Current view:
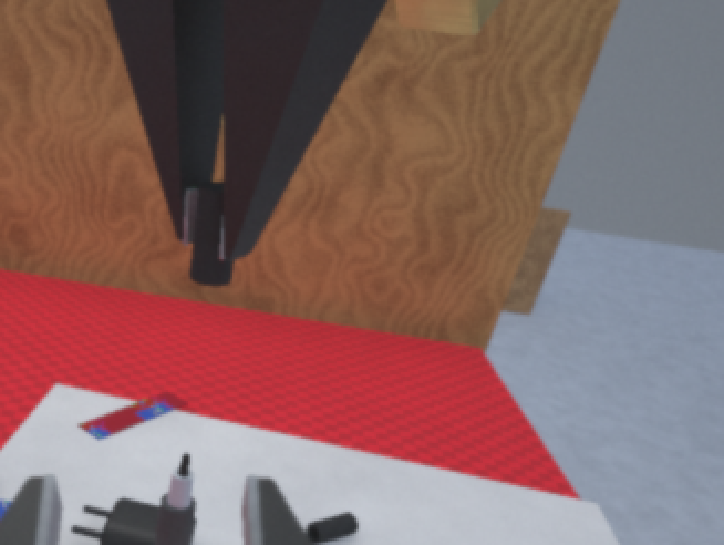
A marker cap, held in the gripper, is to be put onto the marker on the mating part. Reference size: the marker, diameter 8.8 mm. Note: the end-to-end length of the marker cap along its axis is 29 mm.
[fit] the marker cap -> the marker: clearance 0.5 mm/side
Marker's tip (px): [186, 454]
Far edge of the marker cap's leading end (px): [211, 272]
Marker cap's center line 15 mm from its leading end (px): [216, 232]
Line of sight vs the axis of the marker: 58°
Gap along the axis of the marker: 62.2 mm
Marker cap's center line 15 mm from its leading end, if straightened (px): [218, 232]
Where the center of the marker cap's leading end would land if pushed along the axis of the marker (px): [183, 445]
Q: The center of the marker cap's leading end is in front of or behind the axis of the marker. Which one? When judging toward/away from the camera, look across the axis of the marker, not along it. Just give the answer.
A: Behind
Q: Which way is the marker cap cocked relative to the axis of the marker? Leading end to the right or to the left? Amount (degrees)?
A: 2° right
